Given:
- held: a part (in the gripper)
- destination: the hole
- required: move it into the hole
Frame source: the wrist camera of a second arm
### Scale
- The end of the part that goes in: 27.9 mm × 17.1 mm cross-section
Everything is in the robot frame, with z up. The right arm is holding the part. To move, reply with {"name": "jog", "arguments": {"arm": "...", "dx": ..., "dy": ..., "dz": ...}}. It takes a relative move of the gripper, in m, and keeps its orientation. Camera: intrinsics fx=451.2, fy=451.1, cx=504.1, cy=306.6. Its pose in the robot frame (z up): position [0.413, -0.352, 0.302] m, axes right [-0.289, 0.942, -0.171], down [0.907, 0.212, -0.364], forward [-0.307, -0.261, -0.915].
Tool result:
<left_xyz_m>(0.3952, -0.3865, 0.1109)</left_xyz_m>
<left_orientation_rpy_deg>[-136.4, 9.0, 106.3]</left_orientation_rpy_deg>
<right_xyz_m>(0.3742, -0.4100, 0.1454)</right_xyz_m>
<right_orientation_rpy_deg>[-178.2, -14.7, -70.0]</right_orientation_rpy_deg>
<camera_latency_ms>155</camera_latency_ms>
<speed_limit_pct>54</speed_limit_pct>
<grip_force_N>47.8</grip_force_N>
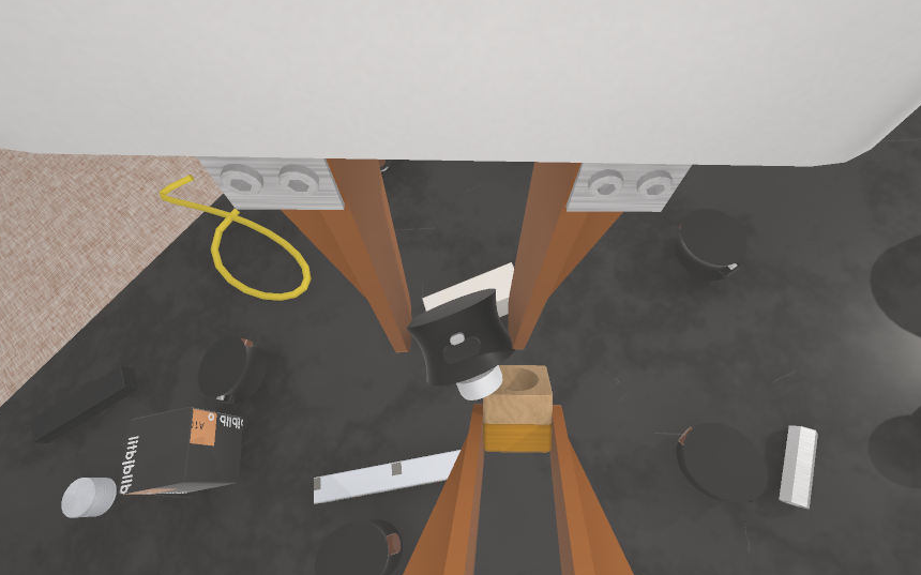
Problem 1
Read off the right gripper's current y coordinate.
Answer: -0.4100 m
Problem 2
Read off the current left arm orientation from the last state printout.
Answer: [-136.4, 9.0, 106.3]
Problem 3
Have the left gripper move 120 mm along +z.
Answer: {"name": "jog", "arguments": {"arm": "left", "dx": 0.0000, "dy": 0.0000, "dz": 0.1200}}
